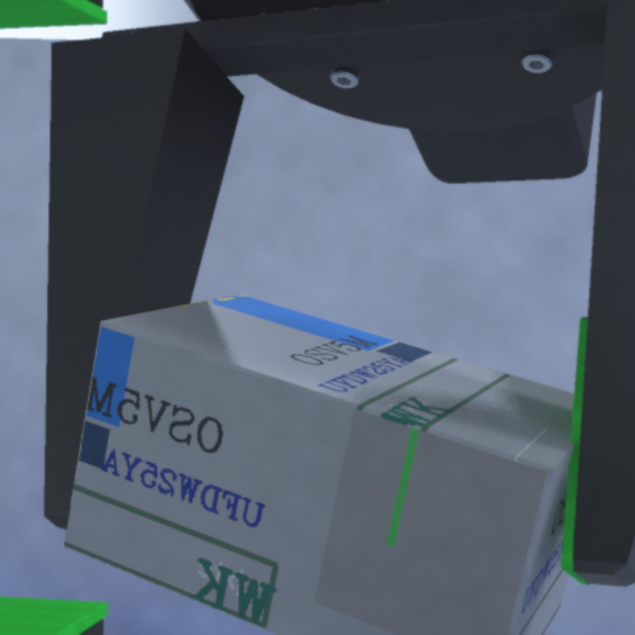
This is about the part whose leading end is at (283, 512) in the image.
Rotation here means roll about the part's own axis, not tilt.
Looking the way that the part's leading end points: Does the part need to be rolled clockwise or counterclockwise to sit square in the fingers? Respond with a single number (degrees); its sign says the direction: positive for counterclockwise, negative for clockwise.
-15
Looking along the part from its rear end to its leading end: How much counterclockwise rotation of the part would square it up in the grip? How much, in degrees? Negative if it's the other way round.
-15
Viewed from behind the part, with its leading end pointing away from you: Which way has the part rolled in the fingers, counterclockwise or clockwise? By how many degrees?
15° counterclockwise
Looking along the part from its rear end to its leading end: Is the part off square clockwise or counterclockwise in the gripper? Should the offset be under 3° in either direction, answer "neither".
counterclockwise
